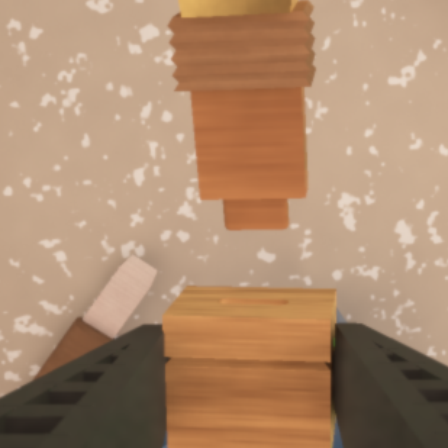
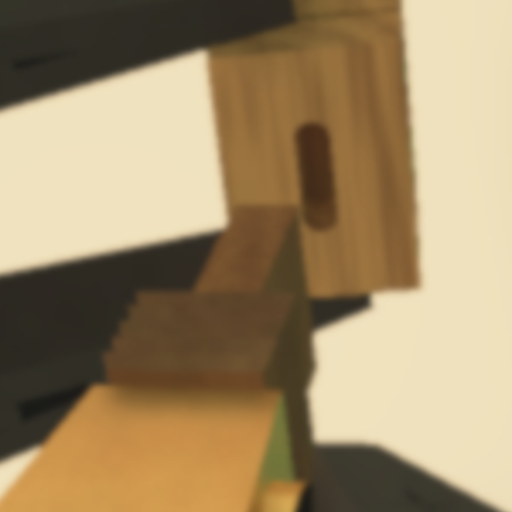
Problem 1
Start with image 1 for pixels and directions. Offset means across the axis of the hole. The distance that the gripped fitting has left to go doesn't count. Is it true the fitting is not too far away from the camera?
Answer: Yes
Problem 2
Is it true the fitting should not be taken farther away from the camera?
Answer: No
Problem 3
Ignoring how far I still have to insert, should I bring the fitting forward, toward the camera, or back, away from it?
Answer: I should bring it back.
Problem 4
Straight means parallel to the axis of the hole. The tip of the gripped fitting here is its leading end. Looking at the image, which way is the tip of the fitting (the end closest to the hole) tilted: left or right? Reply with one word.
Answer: right
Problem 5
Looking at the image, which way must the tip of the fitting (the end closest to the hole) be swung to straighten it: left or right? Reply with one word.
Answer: left
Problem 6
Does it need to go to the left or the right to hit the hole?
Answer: left
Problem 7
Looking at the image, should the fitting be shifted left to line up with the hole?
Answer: Yes
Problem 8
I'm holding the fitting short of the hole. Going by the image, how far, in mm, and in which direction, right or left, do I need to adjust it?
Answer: 0.7 mm, left
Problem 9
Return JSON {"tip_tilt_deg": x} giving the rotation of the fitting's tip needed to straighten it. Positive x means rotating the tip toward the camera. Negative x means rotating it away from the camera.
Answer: {"tip_tilt_deg": 10}
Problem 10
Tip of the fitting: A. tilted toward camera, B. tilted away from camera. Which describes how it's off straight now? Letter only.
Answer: B
